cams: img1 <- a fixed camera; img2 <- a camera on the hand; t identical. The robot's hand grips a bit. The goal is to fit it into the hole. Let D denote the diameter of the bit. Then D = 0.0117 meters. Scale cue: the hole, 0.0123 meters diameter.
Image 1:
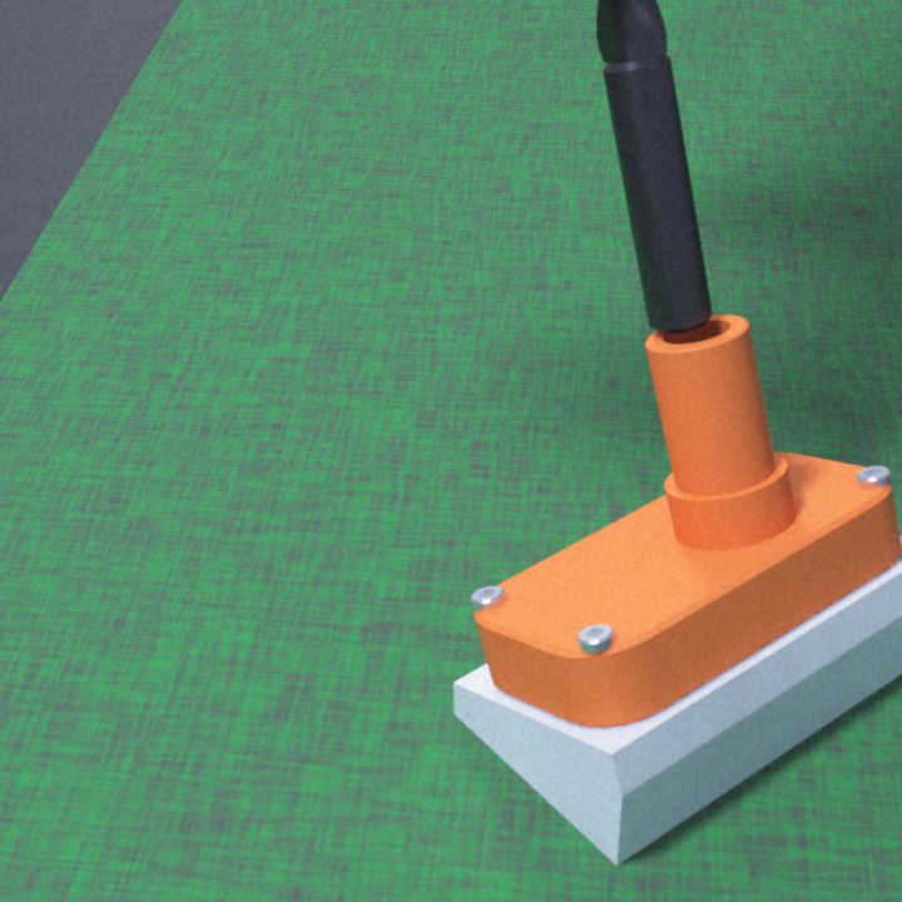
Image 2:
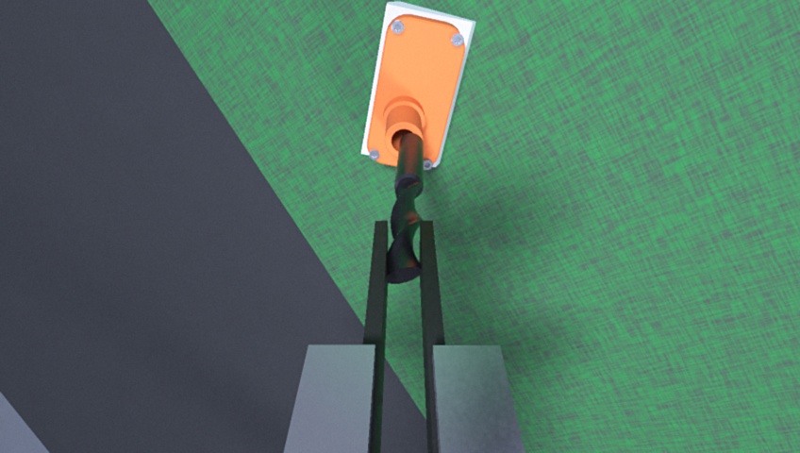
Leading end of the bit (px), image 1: (681, 324)
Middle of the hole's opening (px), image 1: (696, 332)
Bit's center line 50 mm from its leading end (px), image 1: (633, 47)
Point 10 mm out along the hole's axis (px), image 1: (685, 278)
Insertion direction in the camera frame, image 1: [0.24, 0.91, 0.33]
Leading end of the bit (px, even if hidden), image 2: (411, 143)
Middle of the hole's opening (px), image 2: (403, 141)
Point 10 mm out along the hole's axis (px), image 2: (403, 148)
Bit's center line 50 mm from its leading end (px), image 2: (408, 189)
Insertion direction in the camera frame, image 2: [0.01, -0.51, 0.86]
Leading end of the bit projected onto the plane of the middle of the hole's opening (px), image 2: (411, 142)
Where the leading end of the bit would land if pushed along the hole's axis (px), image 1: (682, 329)
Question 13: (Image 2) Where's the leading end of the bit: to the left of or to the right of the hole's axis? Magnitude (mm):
Right, 3.7 mm
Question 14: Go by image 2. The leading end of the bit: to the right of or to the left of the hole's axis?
Right
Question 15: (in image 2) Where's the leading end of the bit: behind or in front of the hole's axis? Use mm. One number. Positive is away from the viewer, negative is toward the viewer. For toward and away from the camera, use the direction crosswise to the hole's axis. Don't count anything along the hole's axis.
1.0
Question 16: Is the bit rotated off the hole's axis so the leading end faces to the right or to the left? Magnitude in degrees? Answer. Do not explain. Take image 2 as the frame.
Right, 2°
